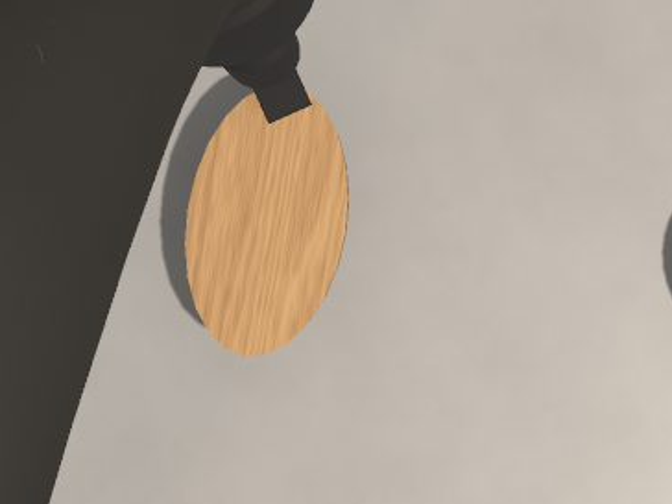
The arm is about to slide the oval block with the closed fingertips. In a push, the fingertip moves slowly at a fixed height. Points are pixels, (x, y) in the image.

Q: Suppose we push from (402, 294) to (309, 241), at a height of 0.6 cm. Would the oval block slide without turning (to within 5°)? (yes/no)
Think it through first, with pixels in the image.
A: In the image, it goes mostly left.
The center of mass is at (269, 220).
The push's line passes through the center of mass.
Pushing left, through the center of mass, slides it with almost no turn.
Answer: yes
